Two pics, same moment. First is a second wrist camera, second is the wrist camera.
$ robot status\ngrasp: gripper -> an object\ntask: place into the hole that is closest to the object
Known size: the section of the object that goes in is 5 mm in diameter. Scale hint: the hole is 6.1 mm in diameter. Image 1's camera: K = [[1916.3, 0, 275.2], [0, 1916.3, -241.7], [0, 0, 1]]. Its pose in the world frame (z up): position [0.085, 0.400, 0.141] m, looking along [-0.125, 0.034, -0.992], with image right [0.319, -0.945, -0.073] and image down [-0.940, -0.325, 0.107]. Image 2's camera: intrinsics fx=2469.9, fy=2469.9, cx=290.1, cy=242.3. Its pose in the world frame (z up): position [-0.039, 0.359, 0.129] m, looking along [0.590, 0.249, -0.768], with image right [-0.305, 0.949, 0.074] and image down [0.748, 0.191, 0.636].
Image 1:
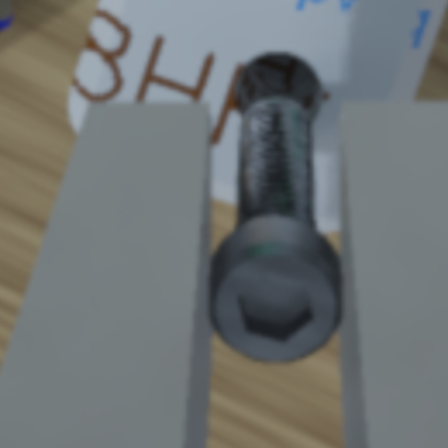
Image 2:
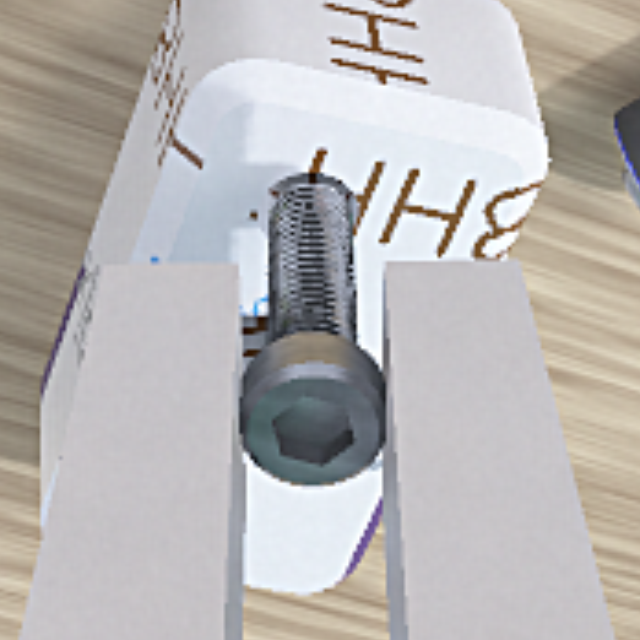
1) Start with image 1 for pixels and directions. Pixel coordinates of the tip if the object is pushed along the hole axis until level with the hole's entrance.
(278, 118)

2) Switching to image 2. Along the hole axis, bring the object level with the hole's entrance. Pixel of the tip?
(307, 191)

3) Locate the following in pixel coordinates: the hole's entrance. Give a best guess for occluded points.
(307, 212)

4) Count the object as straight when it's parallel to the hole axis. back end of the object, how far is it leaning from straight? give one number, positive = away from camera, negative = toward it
-10°

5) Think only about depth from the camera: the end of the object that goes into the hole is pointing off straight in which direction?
Away from the camera

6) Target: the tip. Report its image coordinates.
(310, 217)

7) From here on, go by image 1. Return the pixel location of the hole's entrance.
(278, 94)

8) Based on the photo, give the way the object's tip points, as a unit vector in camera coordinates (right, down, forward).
[0.00, -0.27, 0.96]

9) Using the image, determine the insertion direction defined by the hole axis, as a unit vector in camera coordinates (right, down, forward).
[0.07, -0.11, 0.99]

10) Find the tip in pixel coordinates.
(275, 129)

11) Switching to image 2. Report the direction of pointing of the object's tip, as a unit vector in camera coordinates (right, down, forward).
[0.00, -0.51, 0.86]

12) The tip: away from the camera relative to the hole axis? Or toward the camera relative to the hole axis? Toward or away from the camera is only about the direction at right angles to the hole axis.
Toward

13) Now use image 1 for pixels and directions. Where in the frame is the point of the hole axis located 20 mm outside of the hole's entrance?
(253, 191)

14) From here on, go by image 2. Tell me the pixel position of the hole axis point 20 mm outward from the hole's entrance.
(337, 445)

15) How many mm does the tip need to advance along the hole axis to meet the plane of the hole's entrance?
2.5 mm

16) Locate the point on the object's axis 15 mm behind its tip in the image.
(312, 356)
